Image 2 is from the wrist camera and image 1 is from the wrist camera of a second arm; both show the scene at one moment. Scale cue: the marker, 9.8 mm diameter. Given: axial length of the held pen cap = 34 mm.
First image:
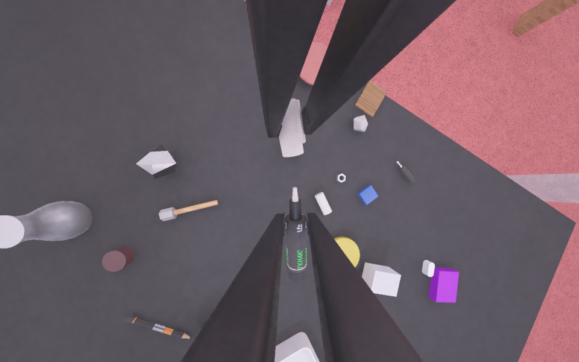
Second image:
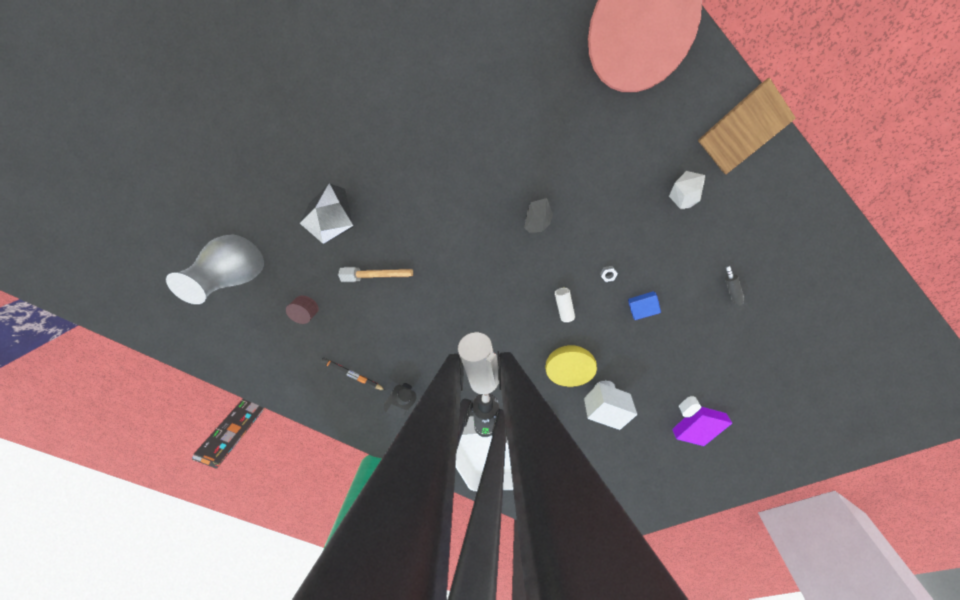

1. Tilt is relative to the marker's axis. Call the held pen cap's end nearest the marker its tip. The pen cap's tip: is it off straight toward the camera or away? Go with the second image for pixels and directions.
Toward, by 6°.
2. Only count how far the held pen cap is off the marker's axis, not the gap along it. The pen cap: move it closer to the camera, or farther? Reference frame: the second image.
Farther
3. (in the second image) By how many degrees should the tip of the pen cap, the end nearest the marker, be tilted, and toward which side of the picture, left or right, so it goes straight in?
7° to the left
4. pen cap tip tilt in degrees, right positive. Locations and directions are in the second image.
7
